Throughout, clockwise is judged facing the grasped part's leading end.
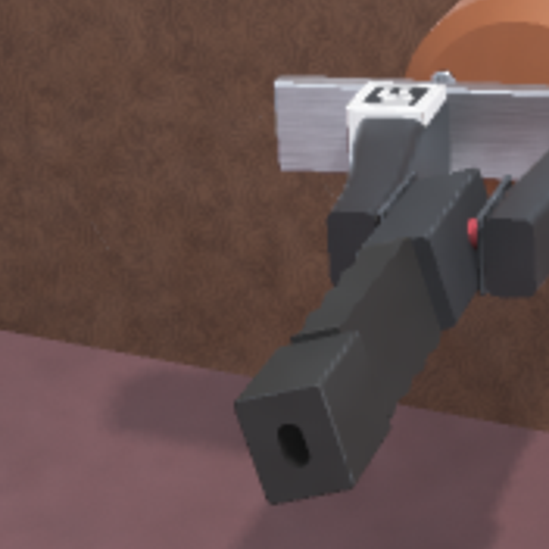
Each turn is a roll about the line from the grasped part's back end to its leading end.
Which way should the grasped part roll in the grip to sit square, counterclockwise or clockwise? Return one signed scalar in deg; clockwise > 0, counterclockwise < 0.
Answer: 15
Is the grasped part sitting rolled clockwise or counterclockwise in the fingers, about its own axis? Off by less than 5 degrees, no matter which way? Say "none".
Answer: counterclockwise
